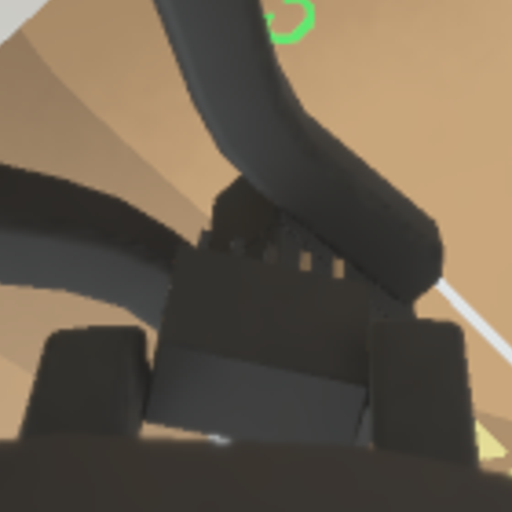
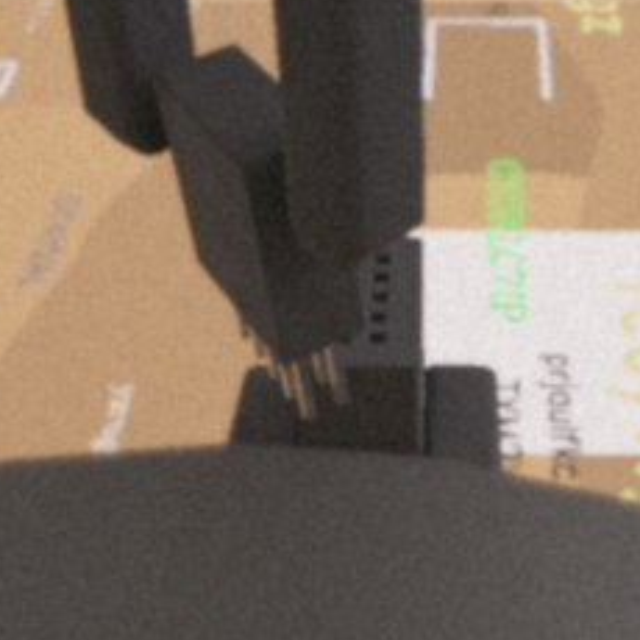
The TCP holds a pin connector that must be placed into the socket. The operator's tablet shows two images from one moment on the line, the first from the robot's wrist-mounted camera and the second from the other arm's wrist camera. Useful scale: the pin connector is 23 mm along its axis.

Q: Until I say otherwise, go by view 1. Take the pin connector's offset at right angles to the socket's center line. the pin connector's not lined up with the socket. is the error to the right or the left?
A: to the left
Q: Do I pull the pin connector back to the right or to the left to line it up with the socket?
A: right
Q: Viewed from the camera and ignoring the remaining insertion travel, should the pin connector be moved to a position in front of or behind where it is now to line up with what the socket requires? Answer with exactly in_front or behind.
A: behind
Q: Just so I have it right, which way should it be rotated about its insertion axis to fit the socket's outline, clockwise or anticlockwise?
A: Clockwise
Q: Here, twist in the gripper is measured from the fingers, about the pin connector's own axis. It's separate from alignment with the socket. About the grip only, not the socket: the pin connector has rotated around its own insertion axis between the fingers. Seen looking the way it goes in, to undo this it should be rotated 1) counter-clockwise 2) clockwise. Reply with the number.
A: 1
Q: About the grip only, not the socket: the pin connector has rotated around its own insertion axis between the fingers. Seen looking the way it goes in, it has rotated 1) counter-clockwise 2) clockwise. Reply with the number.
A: 2
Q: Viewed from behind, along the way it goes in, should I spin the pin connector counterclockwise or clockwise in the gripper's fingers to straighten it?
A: counterclockwise
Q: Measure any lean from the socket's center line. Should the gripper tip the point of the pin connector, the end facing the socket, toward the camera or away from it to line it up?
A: Toward the camera
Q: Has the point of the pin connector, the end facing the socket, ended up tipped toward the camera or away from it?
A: Away from it
